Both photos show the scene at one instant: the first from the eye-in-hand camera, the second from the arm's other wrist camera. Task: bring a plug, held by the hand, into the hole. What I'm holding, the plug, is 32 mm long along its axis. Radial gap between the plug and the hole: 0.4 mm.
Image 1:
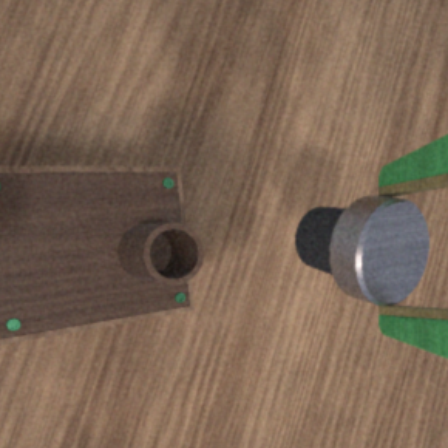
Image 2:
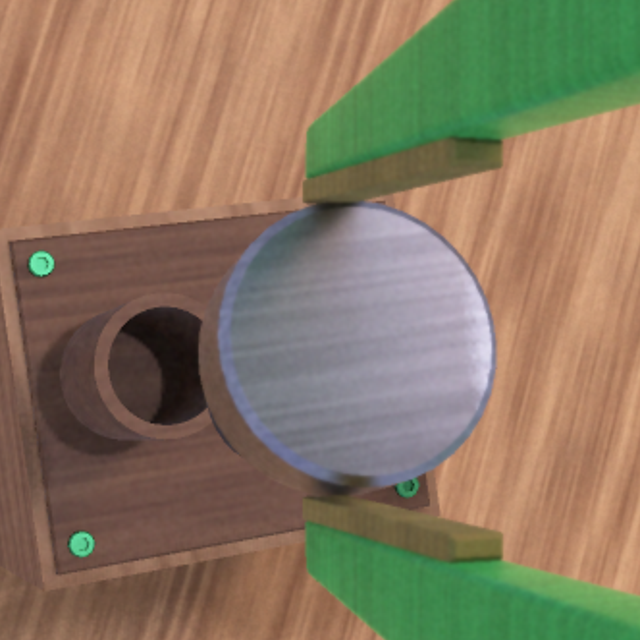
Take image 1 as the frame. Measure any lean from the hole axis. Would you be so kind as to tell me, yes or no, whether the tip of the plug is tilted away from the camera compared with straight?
No
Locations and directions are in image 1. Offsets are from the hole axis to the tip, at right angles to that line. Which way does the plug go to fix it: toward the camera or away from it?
Toward the camera, 9.0 mm.
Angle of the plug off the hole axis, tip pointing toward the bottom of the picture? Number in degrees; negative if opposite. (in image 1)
-8
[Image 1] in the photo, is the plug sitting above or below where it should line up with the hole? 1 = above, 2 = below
1
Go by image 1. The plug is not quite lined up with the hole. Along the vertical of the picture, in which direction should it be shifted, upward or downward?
Downward
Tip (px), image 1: (319, 237)
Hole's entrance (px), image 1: (174, 254)
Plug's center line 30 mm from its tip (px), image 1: (392, 252)
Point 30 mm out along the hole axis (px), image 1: (205, 256)
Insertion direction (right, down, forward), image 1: [-0.64, -0.06, 0.77]
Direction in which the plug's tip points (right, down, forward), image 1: [-0.68, -0.19, 0.71]
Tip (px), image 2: (282, 392)
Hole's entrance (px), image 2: (166, 365)
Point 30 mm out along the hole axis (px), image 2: (212, 356)
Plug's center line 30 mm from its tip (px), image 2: (357, 342)
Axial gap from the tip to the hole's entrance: 90.7 mm
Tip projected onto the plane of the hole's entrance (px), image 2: (119, 409)
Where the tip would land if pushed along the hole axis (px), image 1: (194, 236)
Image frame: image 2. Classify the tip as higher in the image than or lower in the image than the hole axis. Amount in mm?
Lower, 8.0 mm
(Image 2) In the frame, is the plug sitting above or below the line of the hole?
Below
